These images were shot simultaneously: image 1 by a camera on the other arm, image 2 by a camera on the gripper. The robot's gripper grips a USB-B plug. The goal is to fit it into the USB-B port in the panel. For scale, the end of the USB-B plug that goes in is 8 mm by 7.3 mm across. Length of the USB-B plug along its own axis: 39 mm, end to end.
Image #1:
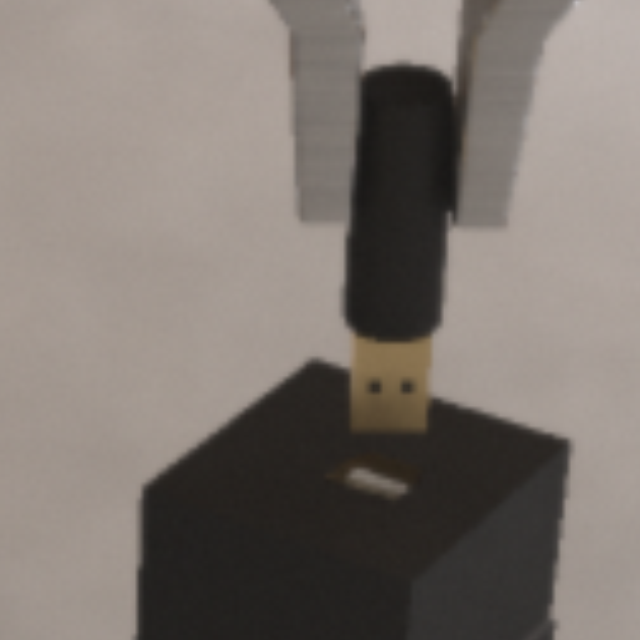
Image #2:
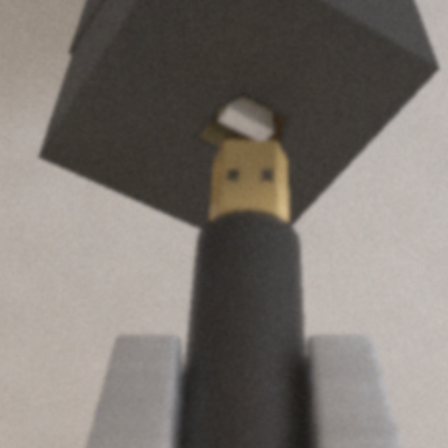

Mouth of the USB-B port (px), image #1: [377, 474]
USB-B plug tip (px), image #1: [386, 414]
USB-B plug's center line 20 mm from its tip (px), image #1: [396, 252]
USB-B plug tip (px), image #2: [250, 163]
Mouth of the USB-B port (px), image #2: [246, 129]
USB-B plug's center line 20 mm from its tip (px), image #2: [246, 312]
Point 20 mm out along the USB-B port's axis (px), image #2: [246, 254]
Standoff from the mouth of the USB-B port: 7.1 mm
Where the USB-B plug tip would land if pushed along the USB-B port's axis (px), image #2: [250, 124]
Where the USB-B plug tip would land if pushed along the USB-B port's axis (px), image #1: [381, 470]

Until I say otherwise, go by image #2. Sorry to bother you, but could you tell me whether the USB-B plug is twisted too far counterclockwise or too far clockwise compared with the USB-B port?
Counterclockwise

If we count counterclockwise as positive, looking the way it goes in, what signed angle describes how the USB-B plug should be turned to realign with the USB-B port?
-33°

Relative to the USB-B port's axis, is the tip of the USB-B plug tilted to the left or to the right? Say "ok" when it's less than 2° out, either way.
ok

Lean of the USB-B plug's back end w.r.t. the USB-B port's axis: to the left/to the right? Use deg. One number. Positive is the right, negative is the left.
-1

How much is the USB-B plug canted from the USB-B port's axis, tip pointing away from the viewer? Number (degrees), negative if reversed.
-2

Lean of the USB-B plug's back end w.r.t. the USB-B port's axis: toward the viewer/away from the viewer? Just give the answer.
Away

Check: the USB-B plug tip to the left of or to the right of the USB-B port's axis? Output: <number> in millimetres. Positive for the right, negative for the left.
0.5

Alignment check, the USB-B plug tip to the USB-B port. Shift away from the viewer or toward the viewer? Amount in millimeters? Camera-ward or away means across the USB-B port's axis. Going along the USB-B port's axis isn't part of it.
0.8 mm away

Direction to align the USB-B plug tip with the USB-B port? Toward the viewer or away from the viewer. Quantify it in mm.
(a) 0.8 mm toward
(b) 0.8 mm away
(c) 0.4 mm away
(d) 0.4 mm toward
b

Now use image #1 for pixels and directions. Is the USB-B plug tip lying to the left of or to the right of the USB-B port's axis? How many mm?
0.4 mm right

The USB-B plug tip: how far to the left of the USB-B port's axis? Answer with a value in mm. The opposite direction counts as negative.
-0.4
